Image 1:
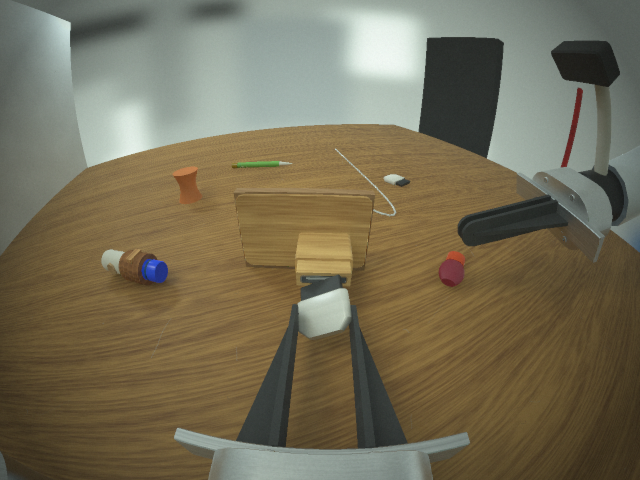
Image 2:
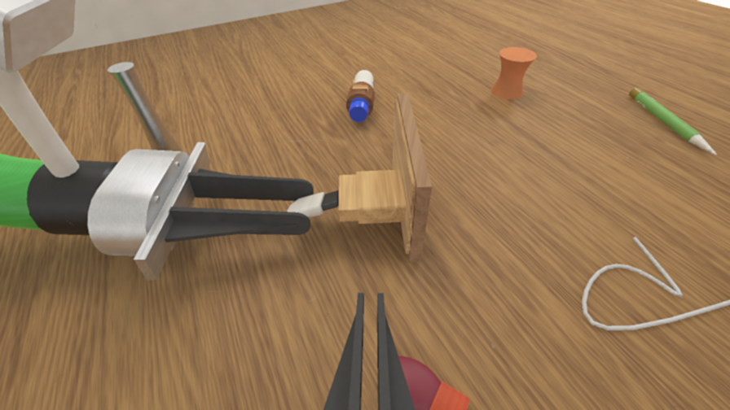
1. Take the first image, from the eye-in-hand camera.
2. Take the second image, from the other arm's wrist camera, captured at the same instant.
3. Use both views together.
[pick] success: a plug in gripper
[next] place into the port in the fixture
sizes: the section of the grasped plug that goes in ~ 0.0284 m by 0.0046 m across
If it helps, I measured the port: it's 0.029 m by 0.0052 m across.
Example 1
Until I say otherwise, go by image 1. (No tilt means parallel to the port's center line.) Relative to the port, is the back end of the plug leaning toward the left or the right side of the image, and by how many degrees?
Toward the right side, 6 degrees
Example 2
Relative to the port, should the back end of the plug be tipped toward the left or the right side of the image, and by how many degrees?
Toward the left side, 6 degrees
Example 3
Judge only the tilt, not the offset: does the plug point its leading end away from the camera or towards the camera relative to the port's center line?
Towards
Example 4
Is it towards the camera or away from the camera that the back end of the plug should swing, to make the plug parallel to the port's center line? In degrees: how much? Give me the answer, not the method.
Towards, 12°
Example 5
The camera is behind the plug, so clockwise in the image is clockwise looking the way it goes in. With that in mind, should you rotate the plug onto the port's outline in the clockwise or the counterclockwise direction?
Rotate it in the clockwise direction.
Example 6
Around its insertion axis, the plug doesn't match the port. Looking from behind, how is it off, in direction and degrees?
Counter-clockwise by 28°
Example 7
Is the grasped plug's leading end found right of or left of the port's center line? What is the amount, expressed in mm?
Left, 2 mm
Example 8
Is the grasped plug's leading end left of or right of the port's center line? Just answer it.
Left
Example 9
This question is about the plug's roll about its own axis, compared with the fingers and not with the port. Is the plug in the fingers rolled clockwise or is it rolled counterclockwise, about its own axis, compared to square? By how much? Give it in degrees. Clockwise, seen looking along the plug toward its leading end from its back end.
Counterclockwise, 26°
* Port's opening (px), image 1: (323, 279)
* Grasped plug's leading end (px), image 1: (320, 282)
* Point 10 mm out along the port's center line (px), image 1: (323, 290)
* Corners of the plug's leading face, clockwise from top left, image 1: (299, 287), (338, 273), (341, 277), (303, 291)
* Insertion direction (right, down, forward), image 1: [0.02, -0.56, 0.83]
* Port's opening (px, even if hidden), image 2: (339, 197)
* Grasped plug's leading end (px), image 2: (339, 197)
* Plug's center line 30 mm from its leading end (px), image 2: (298, 209)
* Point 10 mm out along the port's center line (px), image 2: (325, 198)
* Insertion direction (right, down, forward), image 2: [1.00, -0.05, 0.00]
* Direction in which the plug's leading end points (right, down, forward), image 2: [0.96, -0.27, -0.06]
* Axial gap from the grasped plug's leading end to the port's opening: 1 mm
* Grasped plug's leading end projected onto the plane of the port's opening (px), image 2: (340, 197)
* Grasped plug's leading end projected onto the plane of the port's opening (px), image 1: (320, 282)
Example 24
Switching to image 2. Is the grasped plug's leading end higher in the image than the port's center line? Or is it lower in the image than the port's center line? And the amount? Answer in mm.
0 mm
